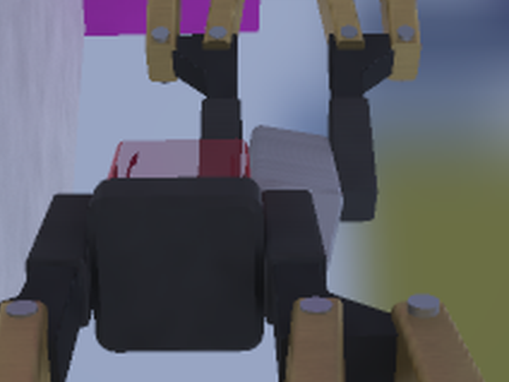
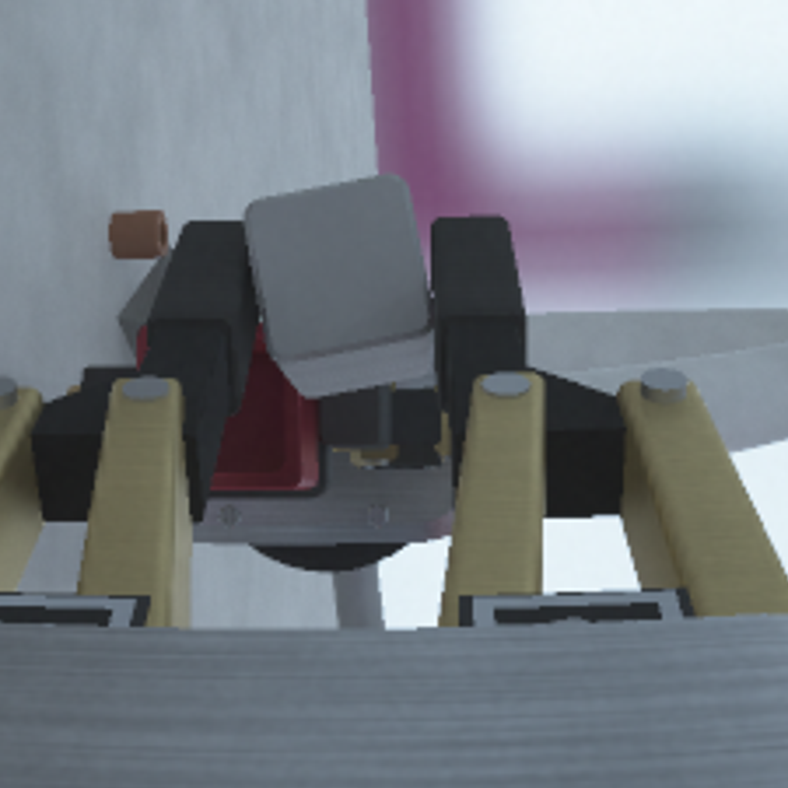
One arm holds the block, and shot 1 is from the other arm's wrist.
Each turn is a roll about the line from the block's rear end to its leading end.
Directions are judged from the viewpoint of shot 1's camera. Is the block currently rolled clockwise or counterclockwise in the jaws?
clockwise
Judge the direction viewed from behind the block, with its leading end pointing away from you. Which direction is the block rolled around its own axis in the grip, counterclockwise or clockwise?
counterclockwise
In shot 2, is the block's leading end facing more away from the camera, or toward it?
away
